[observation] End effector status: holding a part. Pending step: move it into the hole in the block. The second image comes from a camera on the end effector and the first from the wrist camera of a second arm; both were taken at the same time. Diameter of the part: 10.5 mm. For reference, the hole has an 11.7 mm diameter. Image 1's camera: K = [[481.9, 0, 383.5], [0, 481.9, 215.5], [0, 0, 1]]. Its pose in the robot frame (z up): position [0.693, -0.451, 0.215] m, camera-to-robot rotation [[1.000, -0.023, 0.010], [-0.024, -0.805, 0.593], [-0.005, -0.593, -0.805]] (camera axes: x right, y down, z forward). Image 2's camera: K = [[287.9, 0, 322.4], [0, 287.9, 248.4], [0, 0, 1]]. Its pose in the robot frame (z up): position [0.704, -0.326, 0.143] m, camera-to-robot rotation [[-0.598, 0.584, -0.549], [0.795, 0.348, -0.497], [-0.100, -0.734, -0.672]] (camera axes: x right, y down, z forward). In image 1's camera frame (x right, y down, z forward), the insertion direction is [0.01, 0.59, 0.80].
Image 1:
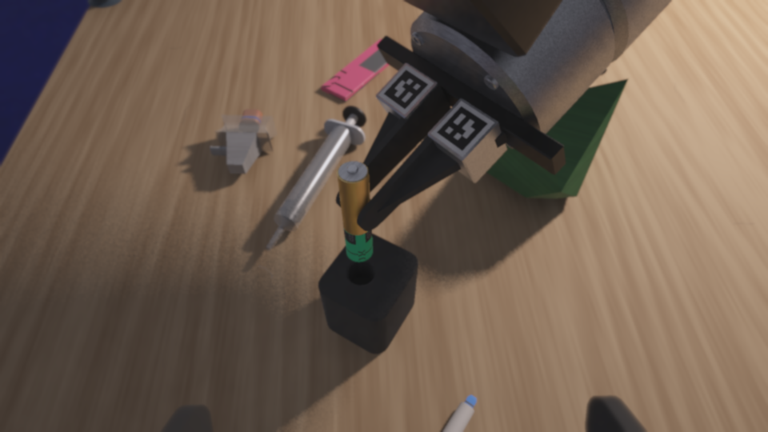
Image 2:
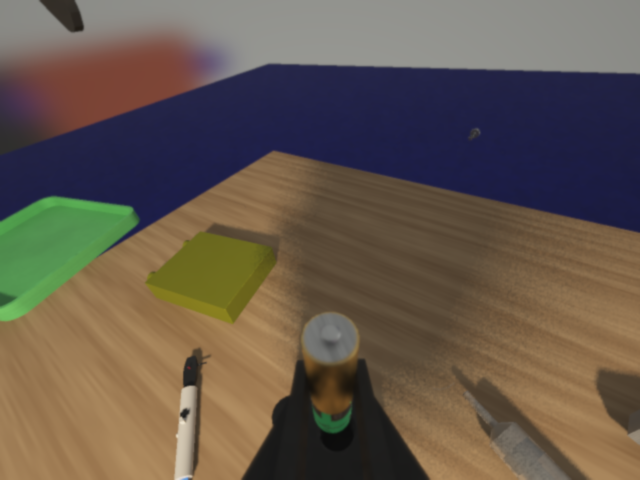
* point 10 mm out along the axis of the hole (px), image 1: (360, 260)

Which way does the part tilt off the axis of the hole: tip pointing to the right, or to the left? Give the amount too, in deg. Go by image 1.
0°
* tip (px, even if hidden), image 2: (332, 411)
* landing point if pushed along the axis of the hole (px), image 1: (361, 272)
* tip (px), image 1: (359, 251)
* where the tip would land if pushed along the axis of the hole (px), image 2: (336, 429)

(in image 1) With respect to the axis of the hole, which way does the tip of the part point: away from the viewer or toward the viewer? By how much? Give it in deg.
toward, 5°
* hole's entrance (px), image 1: (361, 272)
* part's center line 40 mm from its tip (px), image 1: (353, 179)
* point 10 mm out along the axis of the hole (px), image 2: (334, 419)
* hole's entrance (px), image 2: (336, 429)
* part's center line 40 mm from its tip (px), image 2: (330, 346)
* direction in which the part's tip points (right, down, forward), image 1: [0.01, 0.66, 0.75]

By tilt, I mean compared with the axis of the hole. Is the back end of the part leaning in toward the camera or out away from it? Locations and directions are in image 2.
toward

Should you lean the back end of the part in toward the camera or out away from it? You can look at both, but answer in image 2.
away
